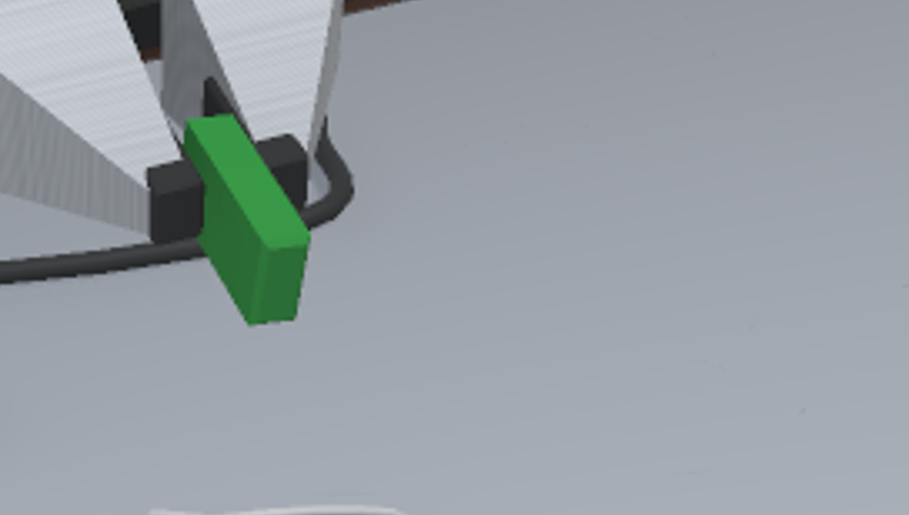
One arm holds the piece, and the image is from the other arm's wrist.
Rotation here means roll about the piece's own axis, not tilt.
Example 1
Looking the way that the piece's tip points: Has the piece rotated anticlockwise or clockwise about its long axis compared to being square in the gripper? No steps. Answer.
Anticlockwise
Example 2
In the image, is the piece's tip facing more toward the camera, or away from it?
Toward
